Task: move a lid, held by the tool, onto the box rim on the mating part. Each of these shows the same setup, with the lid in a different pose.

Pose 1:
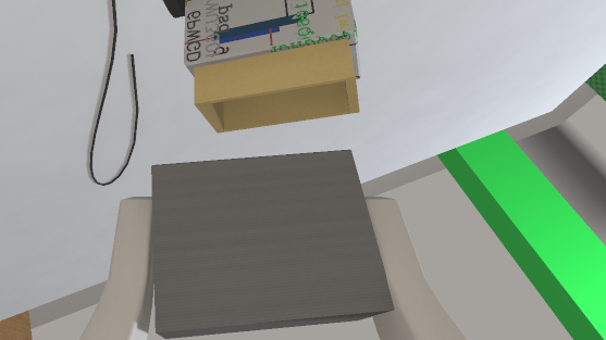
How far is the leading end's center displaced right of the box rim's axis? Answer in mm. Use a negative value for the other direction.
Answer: -8.4
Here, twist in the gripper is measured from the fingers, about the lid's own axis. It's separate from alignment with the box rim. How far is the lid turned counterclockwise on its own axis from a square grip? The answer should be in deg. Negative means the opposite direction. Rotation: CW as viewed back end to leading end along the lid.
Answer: 0
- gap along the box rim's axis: 17.3 mm

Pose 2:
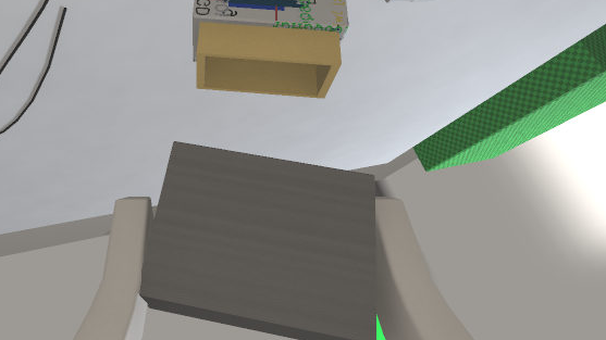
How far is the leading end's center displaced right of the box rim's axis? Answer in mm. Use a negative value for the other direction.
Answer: 0.8
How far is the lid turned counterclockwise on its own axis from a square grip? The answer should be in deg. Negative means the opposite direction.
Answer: 0
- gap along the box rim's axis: 31.4 mm

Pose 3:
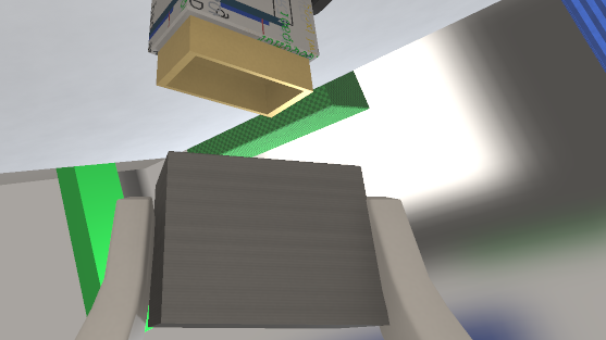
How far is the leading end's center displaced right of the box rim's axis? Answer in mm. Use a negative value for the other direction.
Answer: 3.1
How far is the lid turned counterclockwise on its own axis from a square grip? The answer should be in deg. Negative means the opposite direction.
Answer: -12
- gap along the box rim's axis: 25.2 mm

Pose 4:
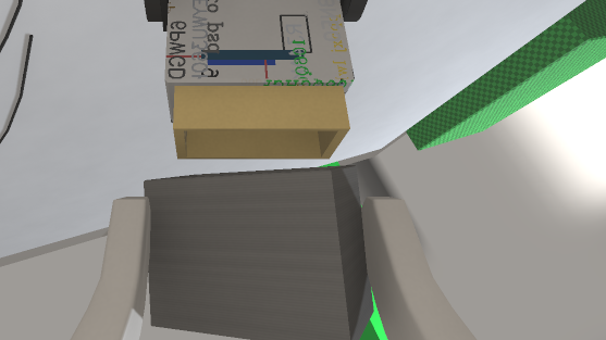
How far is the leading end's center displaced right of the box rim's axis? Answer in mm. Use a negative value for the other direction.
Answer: -2.1
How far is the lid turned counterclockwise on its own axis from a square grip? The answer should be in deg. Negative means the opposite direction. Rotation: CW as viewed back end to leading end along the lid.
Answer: 30
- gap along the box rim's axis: 6.6 mm

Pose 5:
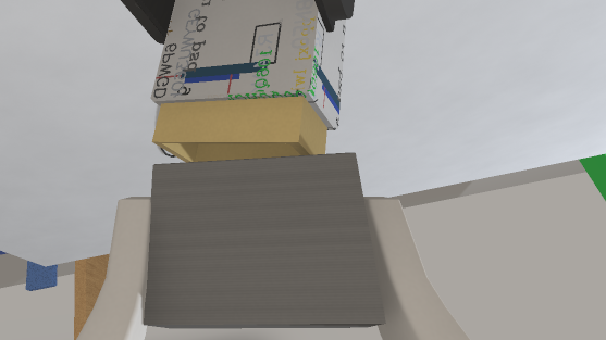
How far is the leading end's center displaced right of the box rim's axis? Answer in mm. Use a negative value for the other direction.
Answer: 5.0
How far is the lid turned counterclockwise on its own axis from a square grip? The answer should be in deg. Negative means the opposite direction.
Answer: 9
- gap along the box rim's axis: 4.9 mm

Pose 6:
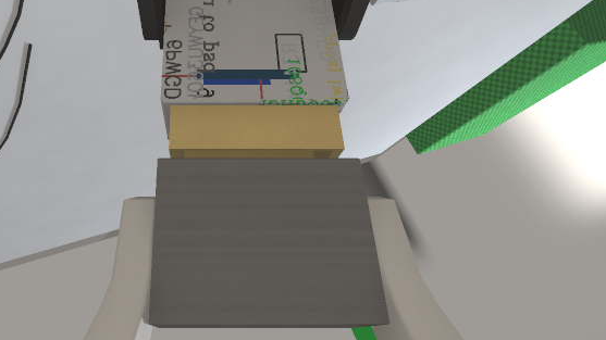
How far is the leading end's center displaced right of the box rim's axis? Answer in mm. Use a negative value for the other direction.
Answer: 0.0
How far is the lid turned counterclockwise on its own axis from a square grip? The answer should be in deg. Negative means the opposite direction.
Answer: 0
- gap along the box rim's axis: 2.9 mm

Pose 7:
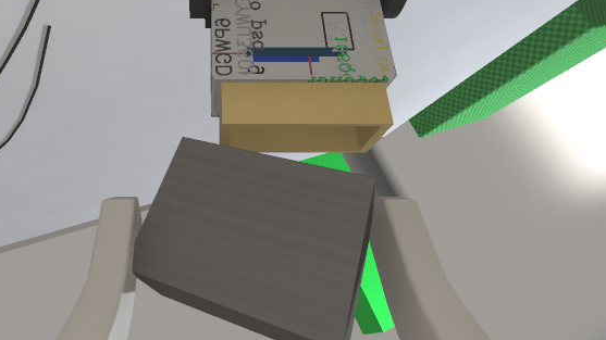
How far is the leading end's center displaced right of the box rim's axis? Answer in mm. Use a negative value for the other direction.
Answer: -6.0
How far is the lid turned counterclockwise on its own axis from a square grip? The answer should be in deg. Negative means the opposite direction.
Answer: 17
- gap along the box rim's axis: 9.4 mm

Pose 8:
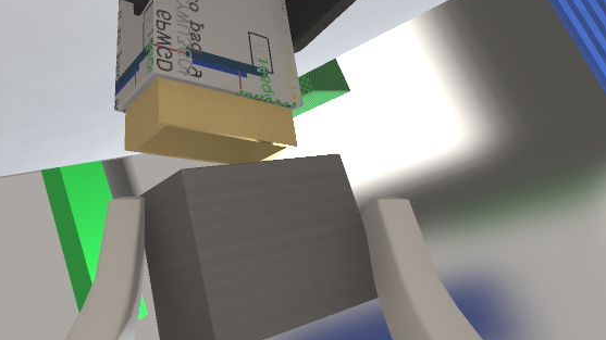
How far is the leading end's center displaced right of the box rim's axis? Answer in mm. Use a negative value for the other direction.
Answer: 5.8
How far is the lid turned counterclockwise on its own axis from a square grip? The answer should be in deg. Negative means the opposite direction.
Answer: -29
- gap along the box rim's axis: 7.6 mm
